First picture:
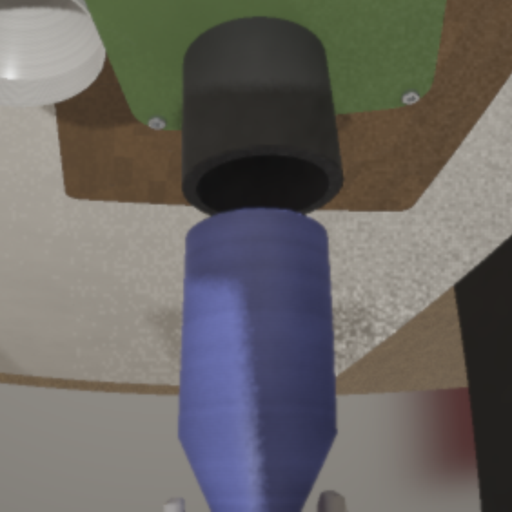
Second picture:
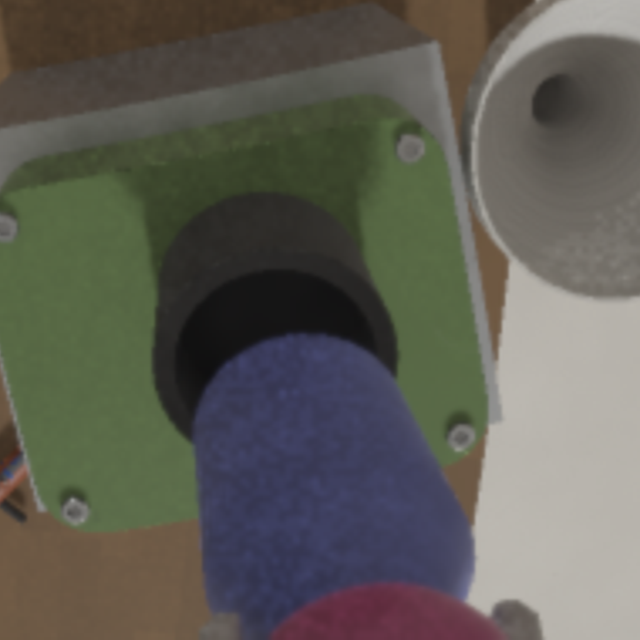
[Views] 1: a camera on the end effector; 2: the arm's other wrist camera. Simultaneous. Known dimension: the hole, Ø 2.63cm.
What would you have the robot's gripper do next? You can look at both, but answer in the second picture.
Move the grasped game piece 1 mm to the left and 5 mm nearer to the camera. Then guide it straight in.

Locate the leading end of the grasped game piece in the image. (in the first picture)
[256, 237]

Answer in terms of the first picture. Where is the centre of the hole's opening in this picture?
[262, 189]

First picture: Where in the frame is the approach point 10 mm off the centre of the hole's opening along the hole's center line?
[265, 235]

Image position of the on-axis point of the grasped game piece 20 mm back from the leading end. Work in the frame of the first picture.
[257, 343]

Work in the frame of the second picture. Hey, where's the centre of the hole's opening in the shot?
[276, 364]

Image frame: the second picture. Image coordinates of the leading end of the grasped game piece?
[300, 431]

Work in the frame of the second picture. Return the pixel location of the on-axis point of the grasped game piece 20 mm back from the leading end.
[320, 501]

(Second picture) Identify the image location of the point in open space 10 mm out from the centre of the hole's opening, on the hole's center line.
[281, 392]

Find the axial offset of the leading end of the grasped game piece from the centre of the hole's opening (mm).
12

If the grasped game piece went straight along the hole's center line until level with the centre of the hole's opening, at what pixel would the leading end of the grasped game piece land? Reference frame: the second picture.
[292, 393]

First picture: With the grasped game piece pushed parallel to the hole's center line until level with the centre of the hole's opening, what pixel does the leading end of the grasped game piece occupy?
[253, 178]
